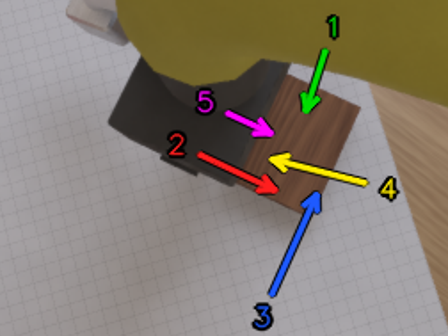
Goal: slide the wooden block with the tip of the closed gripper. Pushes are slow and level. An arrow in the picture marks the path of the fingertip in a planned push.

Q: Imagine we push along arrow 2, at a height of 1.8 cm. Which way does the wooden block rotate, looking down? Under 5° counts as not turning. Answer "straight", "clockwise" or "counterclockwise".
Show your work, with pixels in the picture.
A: The push goes from (200, 154) to (274, 189).
In the picture, it goes mostly right.
The center of mass is at (294, 145).
The push's line passes below the center of mass.
Pushing right, below the center of mass, turns it counterclockwise.
Answer: counterclockwise
